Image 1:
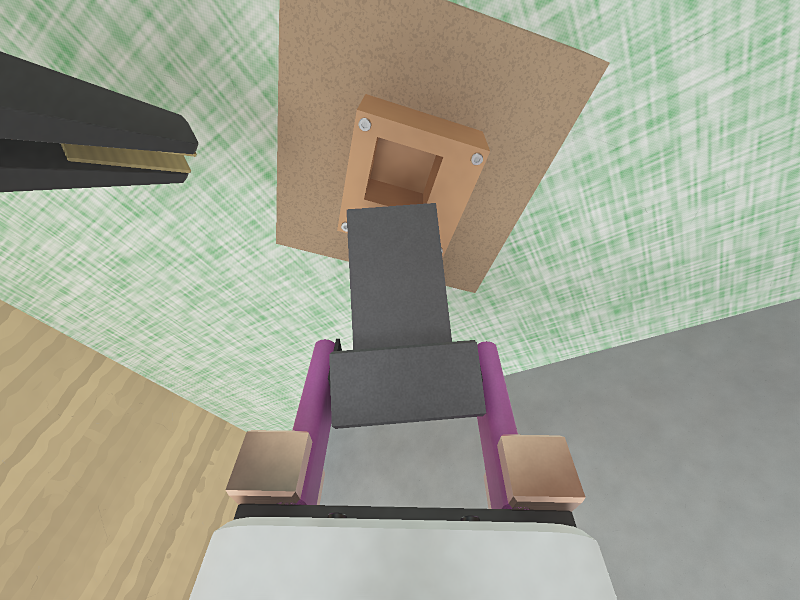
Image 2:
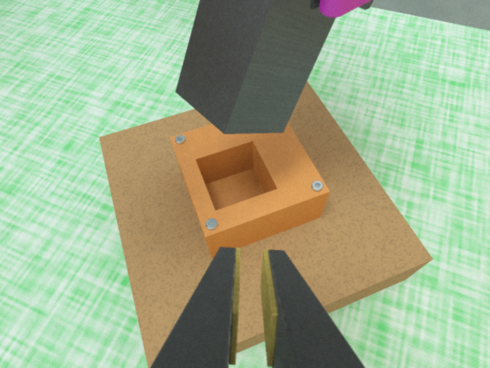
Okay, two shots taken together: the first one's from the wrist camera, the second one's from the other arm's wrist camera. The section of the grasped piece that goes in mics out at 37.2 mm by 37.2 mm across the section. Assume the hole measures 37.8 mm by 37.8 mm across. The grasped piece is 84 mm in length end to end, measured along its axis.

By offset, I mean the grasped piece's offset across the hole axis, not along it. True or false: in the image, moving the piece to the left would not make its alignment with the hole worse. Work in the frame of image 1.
False

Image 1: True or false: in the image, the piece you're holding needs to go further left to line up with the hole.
False

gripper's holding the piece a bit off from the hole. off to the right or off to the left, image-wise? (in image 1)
to the left

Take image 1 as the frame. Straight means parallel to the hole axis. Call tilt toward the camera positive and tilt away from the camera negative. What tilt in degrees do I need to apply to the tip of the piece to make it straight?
-33°

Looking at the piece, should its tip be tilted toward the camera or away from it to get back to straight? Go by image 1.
away

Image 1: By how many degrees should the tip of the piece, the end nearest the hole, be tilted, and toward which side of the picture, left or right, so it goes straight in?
12° to the right

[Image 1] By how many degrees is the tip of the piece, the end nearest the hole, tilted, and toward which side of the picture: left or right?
12° to the left

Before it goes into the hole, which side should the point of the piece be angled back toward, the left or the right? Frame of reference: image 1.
It should be angled back toward the right.

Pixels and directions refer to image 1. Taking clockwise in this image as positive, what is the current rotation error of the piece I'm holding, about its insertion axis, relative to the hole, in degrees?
-15°
